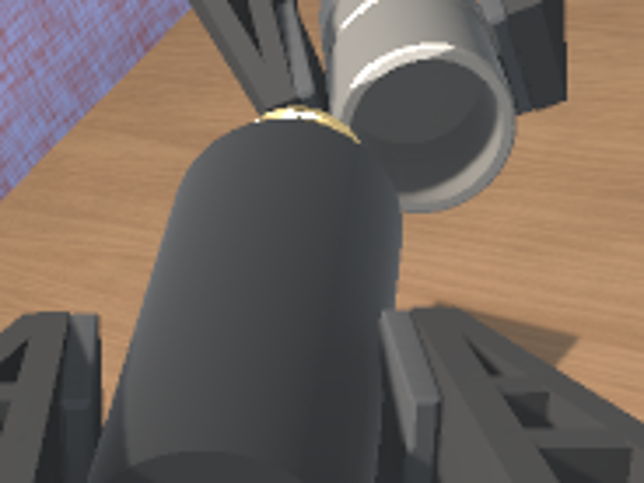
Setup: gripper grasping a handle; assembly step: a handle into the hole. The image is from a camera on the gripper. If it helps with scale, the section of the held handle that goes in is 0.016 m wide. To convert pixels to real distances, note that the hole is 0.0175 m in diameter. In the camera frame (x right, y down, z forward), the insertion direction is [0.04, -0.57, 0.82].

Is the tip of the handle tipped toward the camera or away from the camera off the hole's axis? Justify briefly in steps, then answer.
Tip at (297, 174)
50 mm back along its center line: (255, 376)
If it were straight, that would be at (318, 421)
The difference has a component of 52.7 px toward the camera
At about 10.16 px/mm, that's 52.7 / 10.16 = 5.2 mm
Its back end leans asin(5.2 / 50) = 6° that way, so its tip points away from the camera
=> Away

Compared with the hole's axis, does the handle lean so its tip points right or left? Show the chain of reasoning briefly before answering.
Tip at (297, 174)
50 mm back along its center line: (255, 376)
If it were straight, that would be at (318, 421)
The difference has a component of 53.0 px left
At about 11.97 px/mm, that's 53.0 / 11.97 = 4.4 mm
Its back end leans asin(4.4 / 50) = 5° that way, so its tip points right
=> Right

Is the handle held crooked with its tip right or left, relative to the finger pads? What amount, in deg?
Right, 8°

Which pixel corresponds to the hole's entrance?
(425, 132)

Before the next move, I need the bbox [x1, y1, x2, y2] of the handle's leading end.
[232, 110, 363, 236]

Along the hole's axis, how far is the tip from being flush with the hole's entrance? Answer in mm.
10.1 mm

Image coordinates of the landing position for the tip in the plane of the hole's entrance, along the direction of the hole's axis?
(294, 137)

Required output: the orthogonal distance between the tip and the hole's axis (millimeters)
14.9 mm
